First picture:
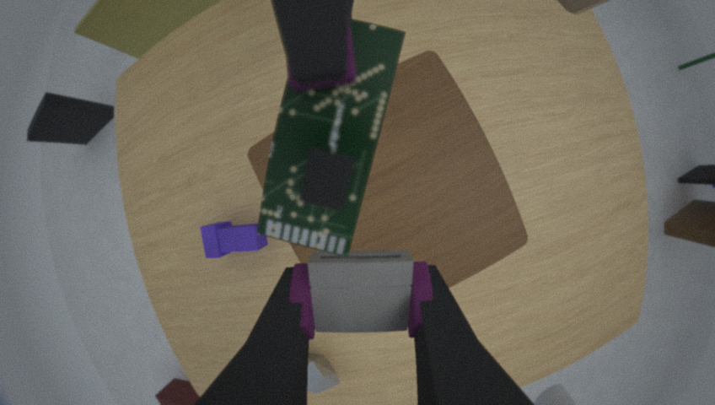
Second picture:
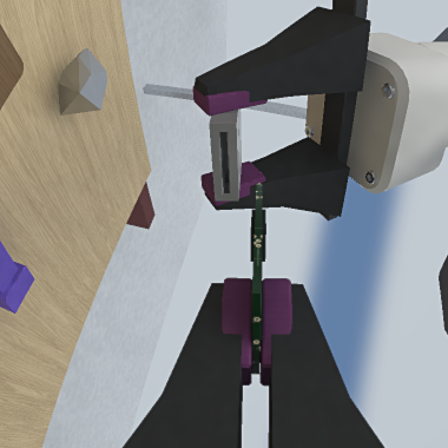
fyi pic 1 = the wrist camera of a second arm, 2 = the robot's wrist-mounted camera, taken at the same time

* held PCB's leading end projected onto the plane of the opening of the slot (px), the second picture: [258, 200]
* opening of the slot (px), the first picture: [360, 256]
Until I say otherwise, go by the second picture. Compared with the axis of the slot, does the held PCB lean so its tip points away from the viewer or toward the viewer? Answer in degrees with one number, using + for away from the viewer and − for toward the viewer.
14.9
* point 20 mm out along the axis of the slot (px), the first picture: [359, 179]
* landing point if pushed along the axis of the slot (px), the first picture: [305, 274]
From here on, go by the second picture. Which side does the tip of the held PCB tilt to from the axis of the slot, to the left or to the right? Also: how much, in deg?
1.5 deg right
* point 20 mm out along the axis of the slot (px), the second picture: [218, 209]
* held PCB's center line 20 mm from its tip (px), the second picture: [258, 252]
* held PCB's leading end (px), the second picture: [258, 216]
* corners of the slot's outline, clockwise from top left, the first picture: [320, 255], [400, 253], [401, 256], [319, 258]
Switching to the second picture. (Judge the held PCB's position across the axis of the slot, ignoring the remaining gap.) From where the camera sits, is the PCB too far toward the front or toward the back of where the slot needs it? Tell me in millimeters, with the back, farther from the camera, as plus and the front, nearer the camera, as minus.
+12 mm
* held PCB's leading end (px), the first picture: [301, 244]
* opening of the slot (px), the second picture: [224, 164]
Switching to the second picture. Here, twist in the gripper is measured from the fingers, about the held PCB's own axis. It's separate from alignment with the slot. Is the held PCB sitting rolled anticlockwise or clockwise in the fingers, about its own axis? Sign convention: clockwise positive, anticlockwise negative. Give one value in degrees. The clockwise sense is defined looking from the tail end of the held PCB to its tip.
0.0
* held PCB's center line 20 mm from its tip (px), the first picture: [321, 153]
